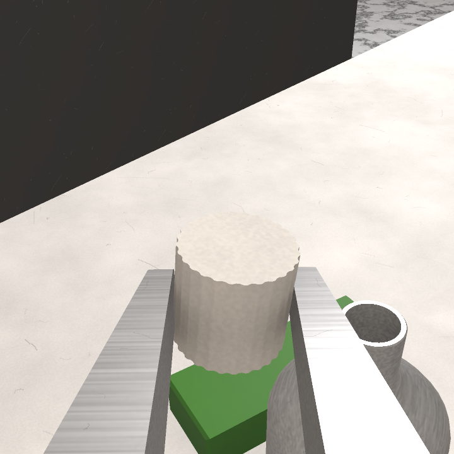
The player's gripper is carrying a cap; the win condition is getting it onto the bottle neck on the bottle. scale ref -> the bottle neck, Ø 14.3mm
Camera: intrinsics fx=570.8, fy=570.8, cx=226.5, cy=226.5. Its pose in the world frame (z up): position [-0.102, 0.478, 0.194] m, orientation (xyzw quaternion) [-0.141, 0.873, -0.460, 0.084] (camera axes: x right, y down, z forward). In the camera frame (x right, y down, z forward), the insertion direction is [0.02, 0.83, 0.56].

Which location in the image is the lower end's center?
(228, 331)
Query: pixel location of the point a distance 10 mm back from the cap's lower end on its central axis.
(233, 289)
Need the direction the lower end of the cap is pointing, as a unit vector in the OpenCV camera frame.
[-0.08, 0.83, 0.55]
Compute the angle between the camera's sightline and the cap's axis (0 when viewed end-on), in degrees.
46
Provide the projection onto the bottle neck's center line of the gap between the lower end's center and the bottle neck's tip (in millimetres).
9
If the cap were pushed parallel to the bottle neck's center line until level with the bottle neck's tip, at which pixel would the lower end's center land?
(229, 366)
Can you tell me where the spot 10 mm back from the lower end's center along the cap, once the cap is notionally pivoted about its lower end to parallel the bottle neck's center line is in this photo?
(227, 289)
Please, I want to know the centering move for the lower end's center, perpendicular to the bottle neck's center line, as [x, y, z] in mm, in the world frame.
[-24.5, -20.6, 0.0]
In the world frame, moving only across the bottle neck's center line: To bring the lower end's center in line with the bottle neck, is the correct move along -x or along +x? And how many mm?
25 mm -x
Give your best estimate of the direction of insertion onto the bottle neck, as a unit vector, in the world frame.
[0.00, 0.00, -1.00]
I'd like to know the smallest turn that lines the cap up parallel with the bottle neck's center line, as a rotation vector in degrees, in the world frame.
[-2, 5, 0]
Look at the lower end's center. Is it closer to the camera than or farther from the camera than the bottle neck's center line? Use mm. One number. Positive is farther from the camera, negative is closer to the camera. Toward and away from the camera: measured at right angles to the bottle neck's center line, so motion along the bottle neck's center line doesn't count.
-16
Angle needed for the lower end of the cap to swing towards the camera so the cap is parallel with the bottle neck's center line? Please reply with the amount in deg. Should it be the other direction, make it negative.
-1
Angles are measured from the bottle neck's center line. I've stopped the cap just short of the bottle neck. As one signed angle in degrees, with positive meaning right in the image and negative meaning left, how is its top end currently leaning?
6°
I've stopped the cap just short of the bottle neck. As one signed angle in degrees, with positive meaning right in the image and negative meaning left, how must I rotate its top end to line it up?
-6°
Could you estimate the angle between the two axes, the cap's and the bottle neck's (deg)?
6
